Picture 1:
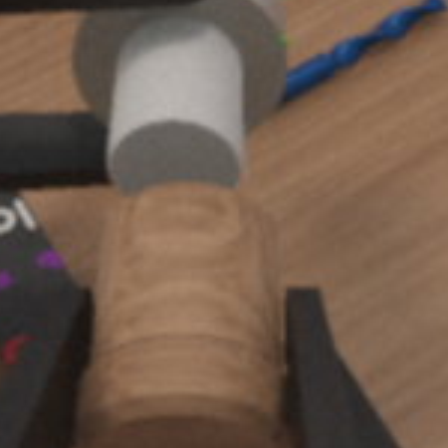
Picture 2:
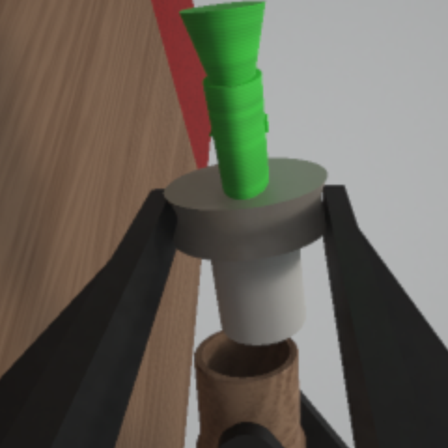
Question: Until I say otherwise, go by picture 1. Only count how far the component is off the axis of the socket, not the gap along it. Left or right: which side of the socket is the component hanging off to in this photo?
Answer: left

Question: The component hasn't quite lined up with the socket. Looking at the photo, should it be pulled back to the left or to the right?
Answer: It should be pulled back to the right.

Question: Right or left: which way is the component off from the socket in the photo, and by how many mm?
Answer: Left, 3 mm

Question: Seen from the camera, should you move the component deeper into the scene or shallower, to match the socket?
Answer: Deeper

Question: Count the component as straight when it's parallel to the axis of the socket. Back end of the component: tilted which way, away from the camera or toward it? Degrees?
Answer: Away from the camera, 5°

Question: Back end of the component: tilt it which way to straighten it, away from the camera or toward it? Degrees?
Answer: Toward the camera, 5°
